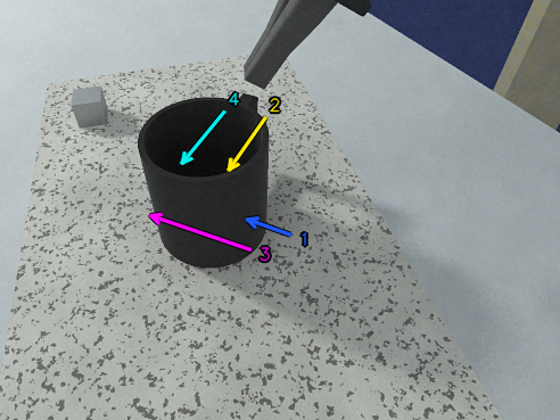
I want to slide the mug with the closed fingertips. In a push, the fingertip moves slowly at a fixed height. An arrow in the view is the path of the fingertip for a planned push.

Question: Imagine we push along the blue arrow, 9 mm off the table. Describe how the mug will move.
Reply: It slides along with almost no turn.

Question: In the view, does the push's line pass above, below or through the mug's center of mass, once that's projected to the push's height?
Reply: Through it

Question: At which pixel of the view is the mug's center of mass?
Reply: (213, 183)

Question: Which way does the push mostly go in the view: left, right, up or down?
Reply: left
